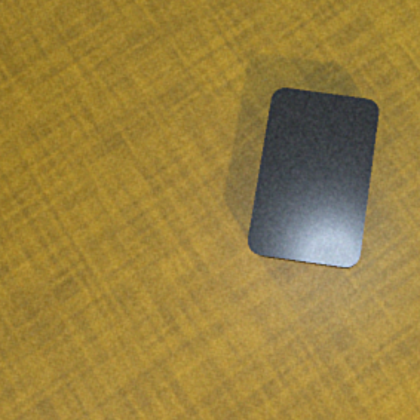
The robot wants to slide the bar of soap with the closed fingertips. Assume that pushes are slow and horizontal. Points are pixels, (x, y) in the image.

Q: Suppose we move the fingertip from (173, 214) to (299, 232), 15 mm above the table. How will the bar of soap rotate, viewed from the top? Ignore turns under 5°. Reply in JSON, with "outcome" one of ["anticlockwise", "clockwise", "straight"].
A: {"outcome": "anticlockwise"}
